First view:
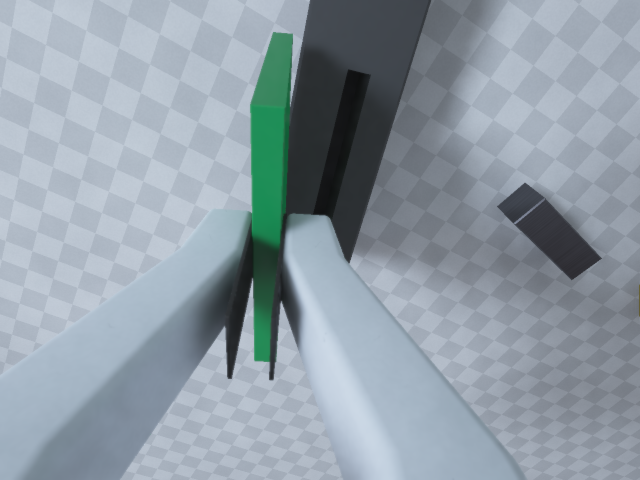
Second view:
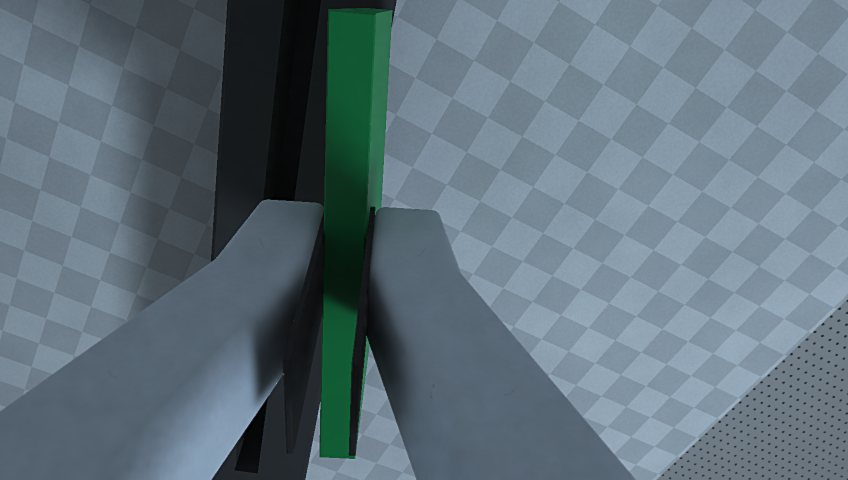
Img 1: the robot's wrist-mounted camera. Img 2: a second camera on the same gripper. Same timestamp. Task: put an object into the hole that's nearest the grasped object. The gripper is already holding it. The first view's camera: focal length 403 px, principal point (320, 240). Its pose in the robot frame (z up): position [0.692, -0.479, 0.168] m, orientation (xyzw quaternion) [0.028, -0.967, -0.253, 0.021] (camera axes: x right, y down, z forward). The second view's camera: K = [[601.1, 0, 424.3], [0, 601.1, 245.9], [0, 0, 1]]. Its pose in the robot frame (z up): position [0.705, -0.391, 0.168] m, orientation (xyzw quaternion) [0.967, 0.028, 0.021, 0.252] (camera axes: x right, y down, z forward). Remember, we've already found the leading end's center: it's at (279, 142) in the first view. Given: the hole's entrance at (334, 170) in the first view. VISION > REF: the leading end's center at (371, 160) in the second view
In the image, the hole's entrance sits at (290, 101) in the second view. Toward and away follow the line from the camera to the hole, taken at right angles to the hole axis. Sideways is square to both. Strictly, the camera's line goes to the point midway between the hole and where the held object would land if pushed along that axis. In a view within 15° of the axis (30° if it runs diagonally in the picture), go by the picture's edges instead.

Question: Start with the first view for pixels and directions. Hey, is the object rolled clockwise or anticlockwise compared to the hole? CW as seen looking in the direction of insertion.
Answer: Anticlockwise
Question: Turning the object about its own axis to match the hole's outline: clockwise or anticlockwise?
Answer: Clockwise
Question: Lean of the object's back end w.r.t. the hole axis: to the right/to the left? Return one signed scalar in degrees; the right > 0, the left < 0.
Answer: 1
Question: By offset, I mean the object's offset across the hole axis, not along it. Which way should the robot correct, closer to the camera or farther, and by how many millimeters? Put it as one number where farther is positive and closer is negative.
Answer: +11.8 mm
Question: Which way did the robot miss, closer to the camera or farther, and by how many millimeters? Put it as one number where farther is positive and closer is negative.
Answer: -11.8 mm
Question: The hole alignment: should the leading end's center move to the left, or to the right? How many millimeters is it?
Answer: 18.5 mm right
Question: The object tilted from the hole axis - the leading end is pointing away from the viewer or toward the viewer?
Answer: Toward
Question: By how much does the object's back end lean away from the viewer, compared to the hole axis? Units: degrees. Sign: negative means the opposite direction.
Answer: 7
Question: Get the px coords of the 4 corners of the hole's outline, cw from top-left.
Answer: (348, 69), (370, 74), (323, 251), (304, 248)
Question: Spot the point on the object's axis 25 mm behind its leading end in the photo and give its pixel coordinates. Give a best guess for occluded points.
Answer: (275, 179)
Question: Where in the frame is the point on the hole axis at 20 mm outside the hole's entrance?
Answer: (338, 192)
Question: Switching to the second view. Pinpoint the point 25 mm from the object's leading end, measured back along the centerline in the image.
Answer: (363, 191)
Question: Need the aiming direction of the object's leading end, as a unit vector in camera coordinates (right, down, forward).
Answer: [-0.02, -0.37, 0.93]
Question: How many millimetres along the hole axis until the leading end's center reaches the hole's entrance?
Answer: 6.3 mm
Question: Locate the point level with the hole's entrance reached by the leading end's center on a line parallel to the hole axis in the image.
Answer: (373, 150)
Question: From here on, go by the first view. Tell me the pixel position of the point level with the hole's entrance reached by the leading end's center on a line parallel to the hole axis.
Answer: (281, 137)
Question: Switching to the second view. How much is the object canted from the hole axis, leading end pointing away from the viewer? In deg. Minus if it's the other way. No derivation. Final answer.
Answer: 7
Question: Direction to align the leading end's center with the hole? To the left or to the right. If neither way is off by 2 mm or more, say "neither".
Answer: Left
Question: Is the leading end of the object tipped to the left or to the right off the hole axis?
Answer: Right
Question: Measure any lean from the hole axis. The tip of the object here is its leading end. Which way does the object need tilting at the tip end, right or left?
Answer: Left
